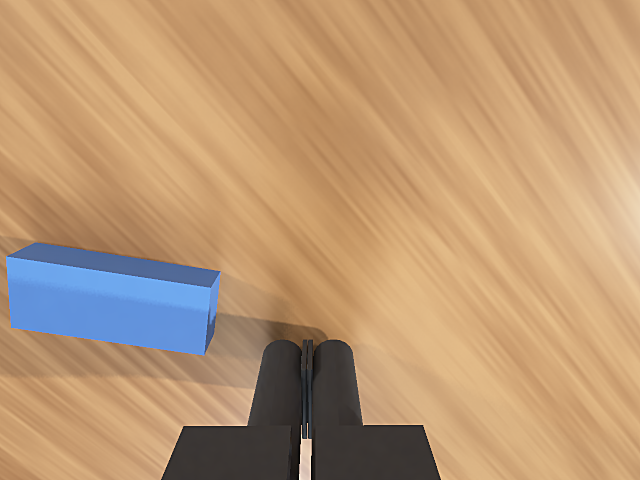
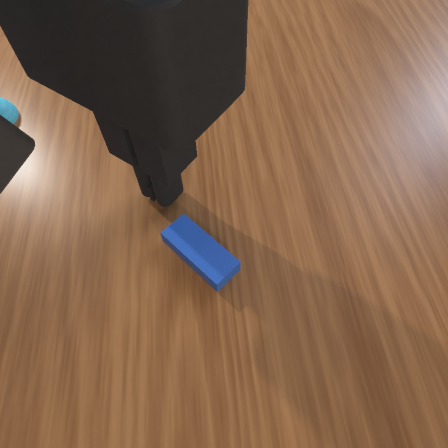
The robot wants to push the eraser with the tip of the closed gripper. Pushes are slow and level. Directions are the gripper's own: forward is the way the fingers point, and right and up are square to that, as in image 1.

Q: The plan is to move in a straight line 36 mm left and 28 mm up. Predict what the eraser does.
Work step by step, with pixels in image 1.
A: The push goes from (308, 372) to (178, 288).
In image 1, it goes mostly left.
The center of mass is at (119, 298).
The push's line passes above the center of mass.
Pushing left, above the center of mass, turns it counterclockwise.
Answer: It slides, and turns counterclockwise by about 15° (seen from above).
